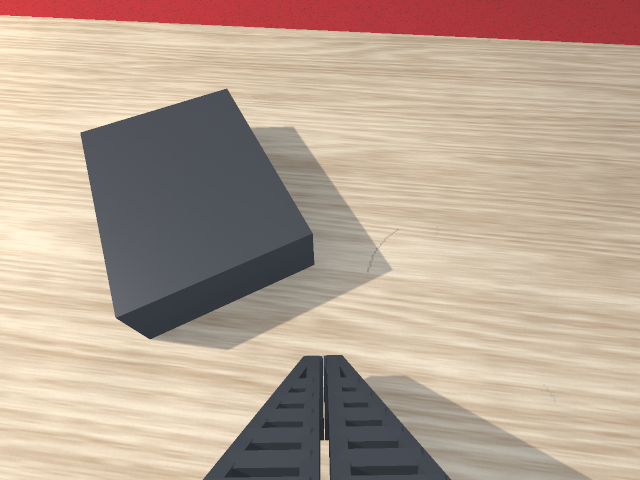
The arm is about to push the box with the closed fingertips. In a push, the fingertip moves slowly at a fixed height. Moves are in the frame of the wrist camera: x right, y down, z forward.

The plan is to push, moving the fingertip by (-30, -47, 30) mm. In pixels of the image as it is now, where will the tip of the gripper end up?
(243, 212)

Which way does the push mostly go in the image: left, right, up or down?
up

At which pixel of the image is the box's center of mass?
(193, 196)

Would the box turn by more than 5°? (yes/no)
yes
